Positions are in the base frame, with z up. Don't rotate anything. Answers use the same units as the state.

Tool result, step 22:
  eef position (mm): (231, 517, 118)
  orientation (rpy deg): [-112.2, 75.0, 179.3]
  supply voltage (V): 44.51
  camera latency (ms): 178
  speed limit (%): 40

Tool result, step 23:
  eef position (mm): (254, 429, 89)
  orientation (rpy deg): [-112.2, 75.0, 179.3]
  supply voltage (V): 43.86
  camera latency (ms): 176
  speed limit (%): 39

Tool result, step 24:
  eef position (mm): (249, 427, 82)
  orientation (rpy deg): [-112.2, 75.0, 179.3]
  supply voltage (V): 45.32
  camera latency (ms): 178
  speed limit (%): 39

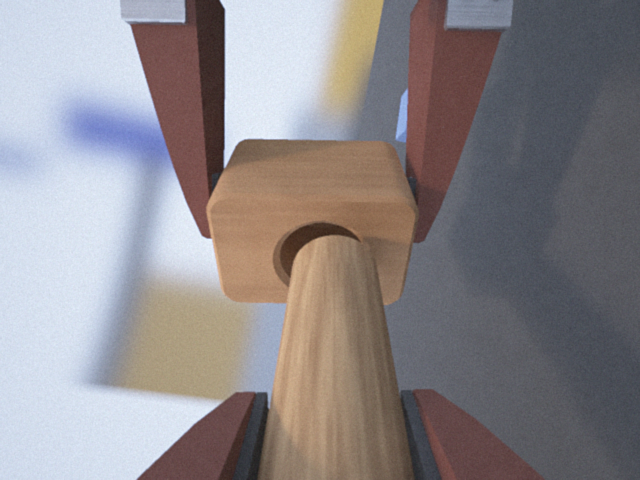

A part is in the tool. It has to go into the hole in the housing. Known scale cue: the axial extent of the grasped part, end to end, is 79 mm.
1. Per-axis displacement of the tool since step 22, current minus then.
(18, -90, -36)
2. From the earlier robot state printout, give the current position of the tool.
(249, 427, 82)
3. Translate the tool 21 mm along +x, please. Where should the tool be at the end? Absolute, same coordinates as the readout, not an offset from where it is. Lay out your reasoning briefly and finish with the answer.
Now at (249, 427, 82)
Move by (21, 0, 0)
x: 249 + 21 = 270
y: 427 + 0 = 427
z: 82 + 0 = 82
So: (270, 427, 82)
